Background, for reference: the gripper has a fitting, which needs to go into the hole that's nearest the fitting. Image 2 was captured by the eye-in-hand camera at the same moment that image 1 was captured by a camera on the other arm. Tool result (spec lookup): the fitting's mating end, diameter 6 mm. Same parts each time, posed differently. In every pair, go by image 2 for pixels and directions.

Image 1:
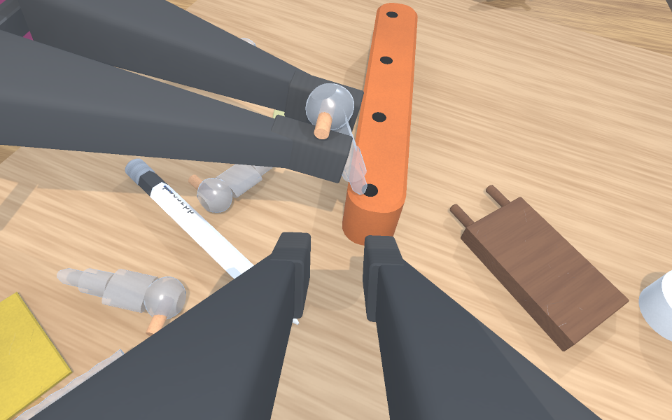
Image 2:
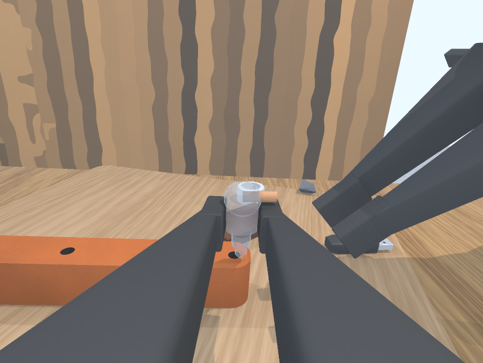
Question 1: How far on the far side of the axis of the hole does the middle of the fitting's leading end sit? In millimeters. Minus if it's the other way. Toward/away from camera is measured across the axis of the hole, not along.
-3.2

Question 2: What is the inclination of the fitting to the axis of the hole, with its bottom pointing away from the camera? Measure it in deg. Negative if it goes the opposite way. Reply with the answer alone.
21

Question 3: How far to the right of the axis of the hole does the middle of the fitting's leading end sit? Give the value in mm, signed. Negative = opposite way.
3.3

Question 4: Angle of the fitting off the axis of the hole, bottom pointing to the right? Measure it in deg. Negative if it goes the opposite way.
1

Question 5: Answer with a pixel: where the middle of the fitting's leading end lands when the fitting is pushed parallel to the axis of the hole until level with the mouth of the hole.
(240, 258)

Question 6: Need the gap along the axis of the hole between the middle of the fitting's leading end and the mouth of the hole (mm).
2.1

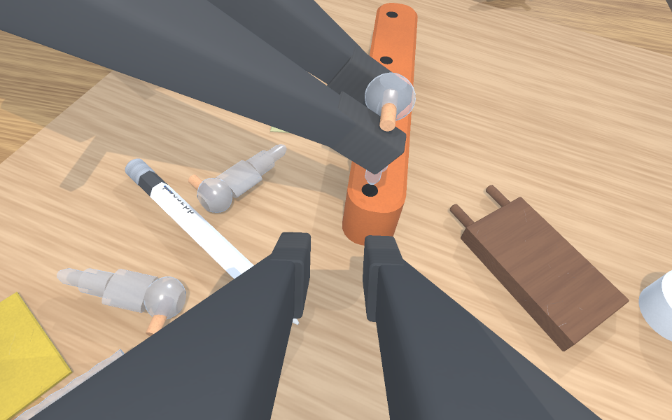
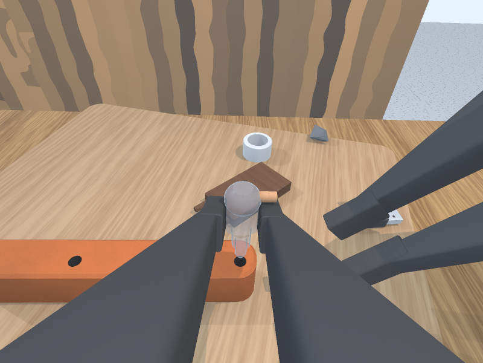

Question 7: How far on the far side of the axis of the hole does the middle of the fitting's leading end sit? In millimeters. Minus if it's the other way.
0.0

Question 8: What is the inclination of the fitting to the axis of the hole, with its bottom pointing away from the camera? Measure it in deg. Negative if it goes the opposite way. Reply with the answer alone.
0

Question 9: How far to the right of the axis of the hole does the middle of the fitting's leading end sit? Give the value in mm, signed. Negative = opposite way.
0.0

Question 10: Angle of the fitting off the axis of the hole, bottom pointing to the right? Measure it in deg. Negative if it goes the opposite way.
0

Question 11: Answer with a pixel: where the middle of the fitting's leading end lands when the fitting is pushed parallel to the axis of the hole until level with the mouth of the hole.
(240, 261)

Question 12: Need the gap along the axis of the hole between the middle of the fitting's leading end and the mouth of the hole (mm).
5.3

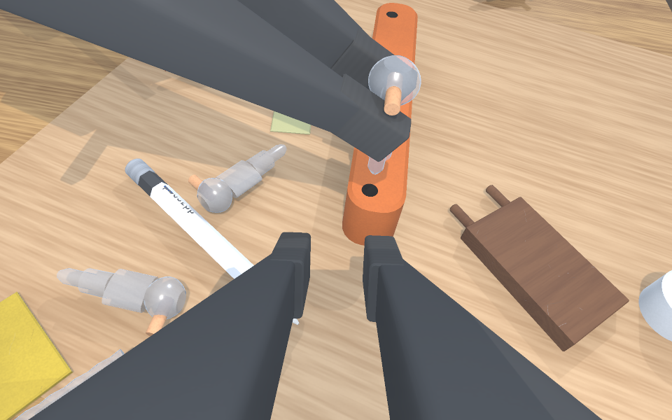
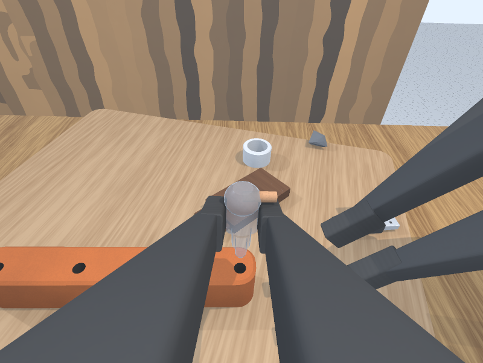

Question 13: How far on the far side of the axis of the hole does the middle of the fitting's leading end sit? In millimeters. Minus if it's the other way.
0.3

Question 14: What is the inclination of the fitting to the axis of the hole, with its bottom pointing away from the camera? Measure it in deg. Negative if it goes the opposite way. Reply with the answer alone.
0

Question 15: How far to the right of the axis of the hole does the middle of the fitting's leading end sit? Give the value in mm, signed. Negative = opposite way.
0.0

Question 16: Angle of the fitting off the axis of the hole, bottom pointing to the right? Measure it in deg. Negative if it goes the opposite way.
0

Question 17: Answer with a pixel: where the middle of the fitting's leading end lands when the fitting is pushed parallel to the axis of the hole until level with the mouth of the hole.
(239, 267)

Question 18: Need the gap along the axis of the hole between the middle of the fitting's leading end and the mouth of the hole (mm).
11.7

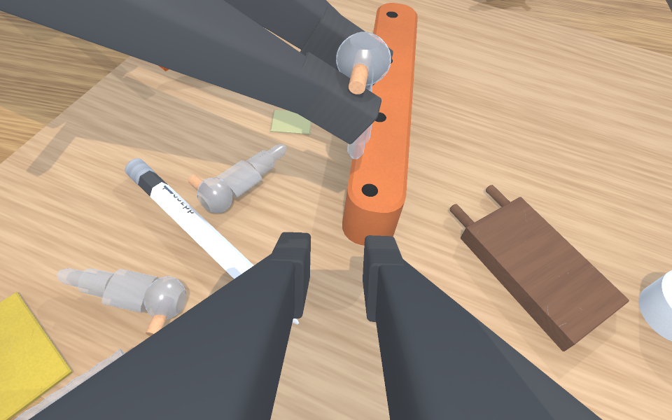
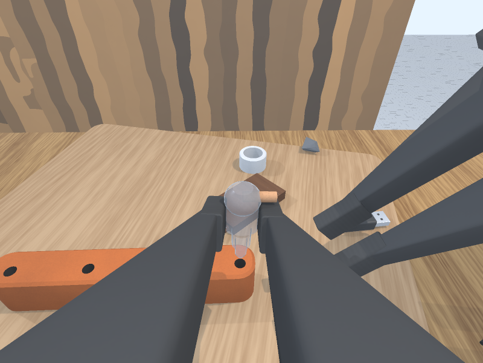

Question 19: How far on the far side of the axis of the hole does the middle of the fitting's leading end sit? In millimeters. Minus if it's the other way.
-8.0

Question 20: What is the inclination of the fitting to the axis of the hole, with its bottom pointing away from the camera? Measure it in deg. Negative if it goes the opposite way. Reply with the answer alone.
3

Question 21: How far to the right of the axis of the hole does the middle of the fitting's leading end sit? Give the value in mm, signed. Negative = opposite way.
0.2

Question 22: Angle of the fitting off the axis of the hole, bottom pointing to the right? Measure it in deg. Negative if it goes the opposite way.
-1

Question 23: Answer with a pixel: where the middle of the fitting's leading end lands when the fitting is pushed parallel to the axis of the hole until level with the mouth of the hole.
(240, 275)

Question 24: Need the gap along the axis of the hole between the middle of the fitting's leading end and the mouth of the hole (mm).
18.2

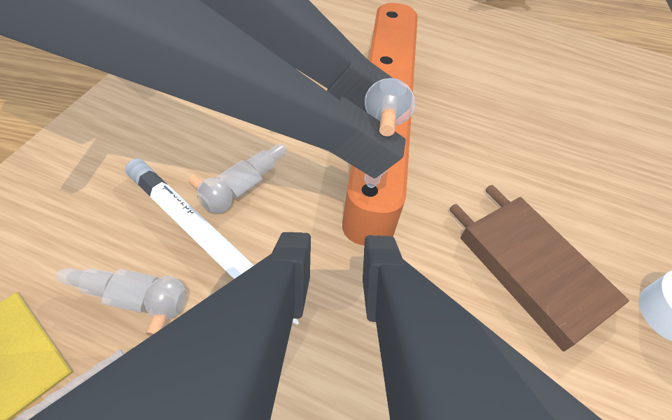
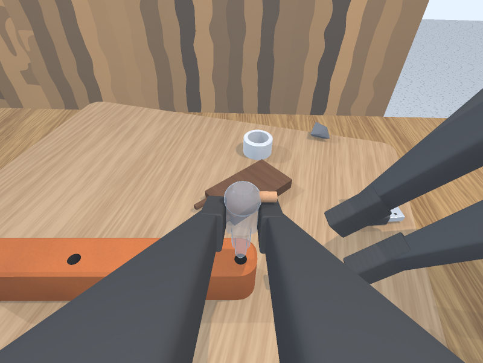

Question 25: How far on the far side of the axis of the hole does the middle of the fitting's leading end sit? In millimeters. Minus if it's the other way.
0.0

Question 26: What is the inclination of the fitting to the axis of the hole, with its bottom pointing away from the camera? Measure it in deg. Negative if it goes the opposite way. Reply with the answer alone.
0

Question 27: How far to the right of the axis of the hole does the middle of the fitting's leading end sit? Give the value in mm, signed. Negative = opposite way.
-0.2

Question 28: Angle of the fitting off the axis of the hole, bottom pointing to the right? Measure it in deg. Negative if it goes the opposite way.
0

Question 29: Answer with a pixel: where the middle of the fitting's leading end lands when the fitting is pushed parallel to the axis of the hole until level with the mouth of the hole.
(240, 259)

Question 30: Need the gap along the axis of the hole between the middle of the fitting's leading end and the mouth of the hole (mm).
3.3

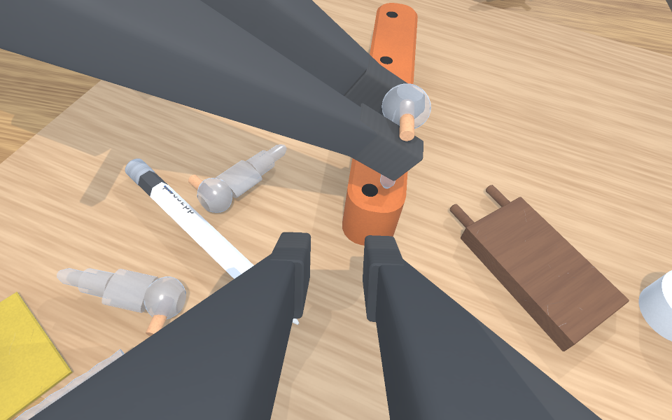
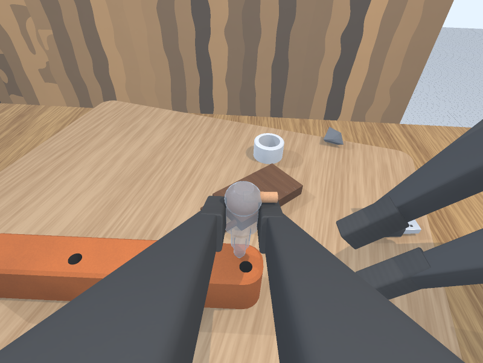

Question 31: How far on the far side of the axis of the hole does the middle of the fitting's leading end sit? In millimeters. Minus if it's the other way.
6.4

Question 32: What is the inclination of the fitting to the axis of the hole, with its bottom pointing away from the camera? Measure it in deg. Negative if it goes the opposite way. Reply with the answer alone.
0

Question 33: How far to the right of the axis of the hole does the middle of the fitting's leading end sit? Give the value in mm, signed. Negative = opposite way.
-3.6

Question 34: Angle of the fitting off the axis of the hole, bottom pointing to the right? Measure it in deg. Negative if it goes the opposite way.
-1

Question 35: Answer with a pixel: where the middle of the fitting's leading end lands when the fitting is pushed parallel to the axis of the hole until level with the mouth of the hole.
(239, 255)

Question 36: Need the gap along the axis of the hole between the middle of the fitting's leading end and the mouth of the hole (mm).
0.2
